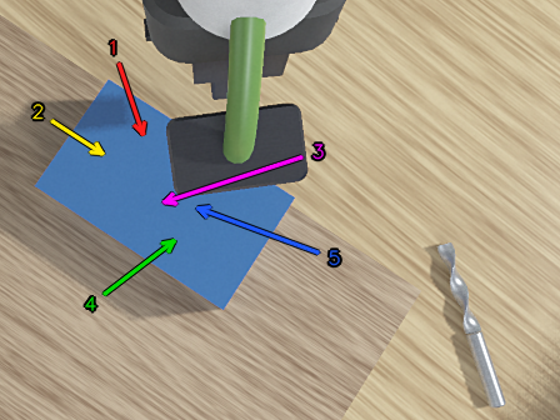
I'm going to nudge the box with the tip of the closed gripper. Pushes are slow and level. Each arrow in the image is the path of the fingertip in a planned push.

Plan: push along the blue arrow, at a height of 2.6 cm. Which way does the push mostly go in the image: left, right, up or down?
left

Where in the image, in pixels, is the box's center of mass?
[166, 197]

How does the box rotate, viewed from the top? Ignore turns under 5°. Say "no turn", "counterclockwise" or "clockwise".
no turn
